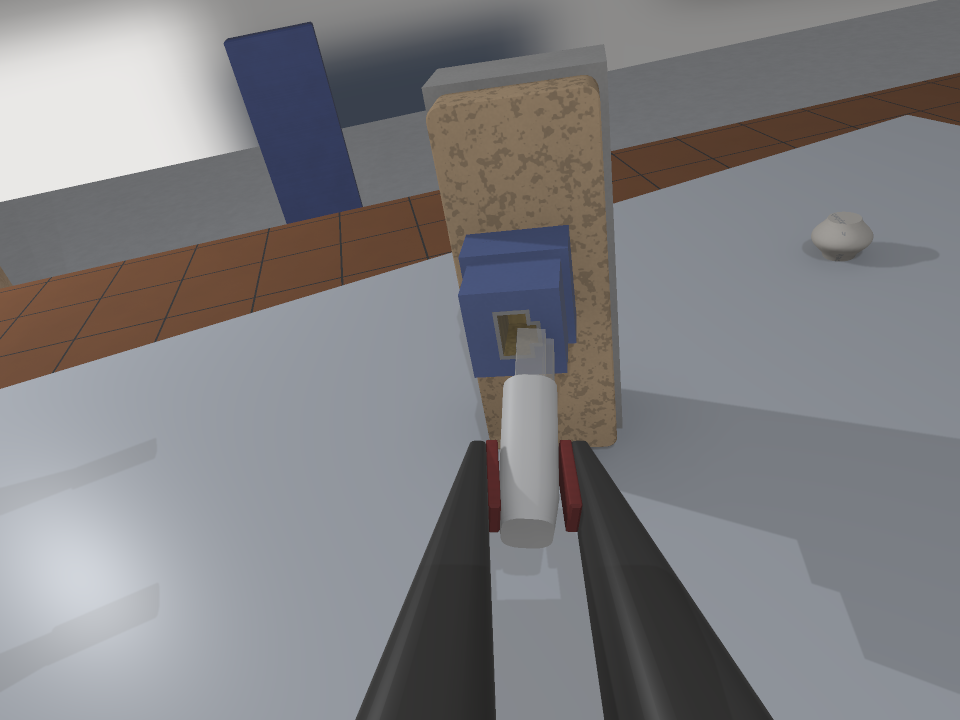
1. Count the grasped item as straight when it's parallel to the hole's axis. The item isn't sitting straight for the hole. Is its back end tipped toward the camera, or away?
Away
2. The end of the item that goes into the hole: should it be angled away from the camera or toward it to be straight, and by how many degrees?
Away from the camera, 14°
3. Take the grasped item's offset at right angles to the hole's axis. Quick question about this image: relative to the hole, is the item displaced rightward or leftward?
It's displaced rightward.
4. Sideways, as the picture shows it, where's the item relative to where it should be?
Too far right
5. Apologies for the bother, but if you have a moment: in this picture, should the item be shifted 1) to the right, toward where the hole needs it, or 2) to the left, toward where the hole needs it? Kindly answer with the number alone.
2
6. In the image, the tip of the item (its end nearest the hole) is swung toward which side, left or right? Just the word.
left
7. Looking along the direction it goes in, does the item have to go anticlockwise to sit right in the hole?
Yes
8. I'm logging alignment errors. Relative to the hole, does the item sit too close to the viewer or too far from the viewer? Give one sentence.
It sits too far from the viewer.
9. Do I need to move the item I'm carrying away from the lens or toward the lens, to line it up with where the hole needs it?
I need to move it toward the lens.
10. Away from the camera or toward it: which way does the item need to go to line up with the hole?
toward
